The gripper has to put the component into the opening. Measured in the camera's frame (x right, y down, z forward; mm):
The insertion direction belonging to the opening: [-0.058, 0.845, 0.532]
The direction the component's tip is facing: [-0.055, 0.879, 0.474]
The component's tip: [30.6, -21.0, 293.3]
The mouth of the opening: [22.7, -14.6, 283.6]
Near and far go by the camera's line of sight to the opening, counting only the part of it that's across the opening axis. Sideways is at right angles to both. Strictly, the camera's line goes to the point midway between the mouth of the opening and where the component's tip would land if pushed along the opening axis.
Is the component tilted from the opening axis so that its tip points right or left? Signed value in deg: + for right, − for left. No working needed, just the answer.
1
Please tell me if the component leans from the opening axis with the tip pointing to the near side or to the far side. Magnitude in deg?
4 degrees to the near side
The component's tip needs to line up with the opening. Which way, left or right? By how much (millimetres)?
6.3 mm left
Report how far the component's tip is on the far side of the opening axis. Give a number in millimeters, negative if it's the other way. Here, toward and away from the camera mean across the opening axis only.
12.5
